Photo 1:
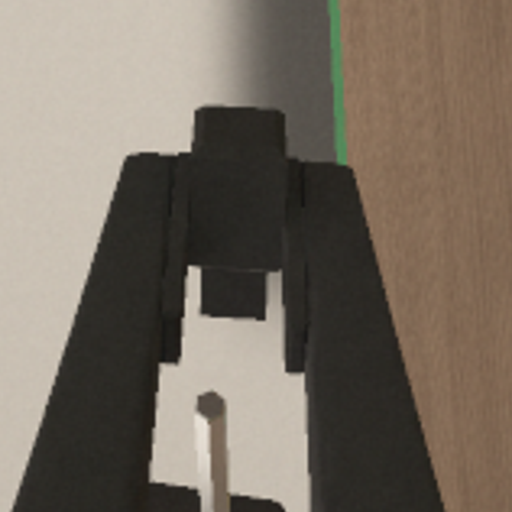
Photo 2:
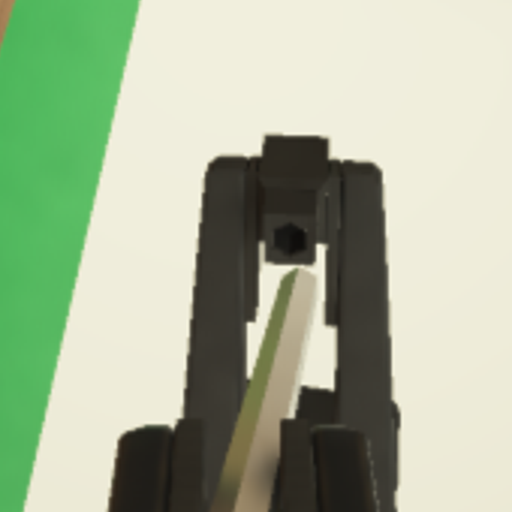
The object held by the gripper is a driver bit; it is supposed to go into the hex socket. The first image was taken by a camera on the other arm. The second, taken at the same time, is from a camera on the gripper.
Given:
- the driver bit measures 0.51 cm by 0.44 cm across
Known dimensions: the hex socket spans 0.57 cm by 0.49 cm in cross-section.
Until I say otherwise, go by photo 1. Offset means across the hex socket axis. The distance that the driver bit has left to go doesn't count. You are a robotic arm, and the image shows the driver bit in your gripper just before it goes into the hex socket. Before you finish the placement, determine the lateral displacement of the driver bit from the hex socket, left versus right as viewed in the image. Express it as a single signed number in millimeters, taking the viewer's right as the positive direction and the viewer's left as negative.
-2.7 mm
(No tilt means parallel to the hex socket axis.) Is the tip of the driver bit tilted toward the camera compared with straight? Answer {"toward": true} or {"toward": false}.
{"toward": true}
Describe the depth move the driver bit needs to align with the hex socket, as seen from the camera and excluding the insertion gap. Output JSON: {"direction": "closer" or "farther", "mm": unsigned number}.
{"direction": "closer", "mm": 12.1}
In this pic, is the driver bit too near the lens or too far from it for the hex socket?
Too far
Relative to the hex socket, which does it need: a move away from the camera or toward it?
toward
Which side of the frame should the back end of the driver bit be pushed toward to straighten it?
Left
